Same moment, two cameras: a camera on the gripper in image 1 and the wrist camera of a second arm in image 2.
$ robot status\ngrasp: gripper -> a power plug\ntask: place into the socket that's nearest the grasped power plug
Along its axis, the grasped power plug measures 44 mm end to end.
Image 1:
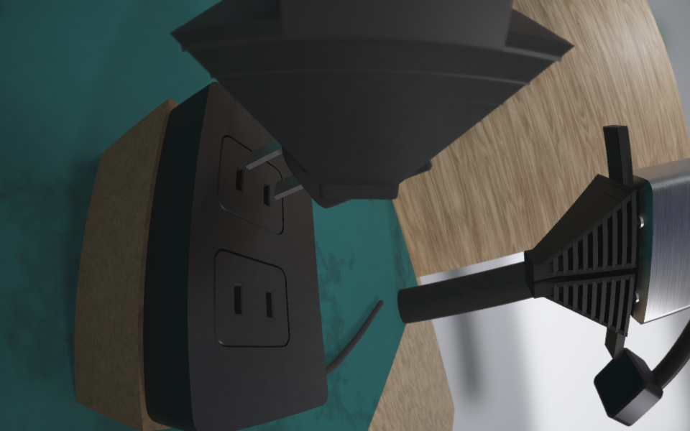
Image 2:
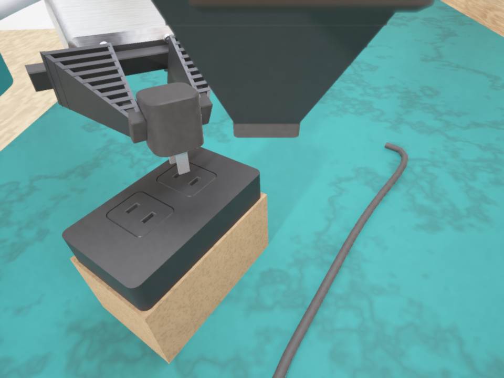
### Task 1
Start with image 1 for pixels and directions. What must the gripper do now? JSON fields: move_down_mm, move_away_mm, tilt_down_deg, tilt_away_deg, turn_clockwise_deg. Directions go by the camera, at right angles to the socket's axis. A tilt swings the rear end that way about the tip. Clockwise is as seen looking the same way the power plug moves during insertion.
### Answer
{"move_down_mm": 1.7, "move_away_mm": 3.0, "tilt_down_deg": 3, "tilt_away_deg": -3, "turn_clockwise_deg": -21}
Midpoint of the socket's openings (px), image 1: (254, 186)
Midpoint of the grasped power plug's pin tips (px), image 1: (262, 176)
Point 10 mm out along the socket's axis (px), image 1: (280, 176)
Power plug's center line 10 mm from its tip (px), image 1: (291, 163)
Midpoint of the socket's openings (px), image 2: (186, 177)
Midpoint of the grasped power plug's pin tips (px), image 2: (179, 167)
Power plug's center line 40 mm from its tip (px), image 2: (168, 100)
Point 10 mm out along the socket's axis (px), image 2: (183, 163)
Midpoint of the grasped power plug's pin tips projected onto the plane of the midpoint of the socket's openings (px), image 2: (181, 175)
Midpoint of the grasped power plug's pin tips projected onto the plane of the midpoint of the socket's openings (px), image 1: (246, 183)
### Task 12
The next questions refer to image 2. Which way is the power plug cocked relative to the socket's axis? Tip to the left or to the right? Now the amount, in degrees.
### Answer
Left, 3.7°
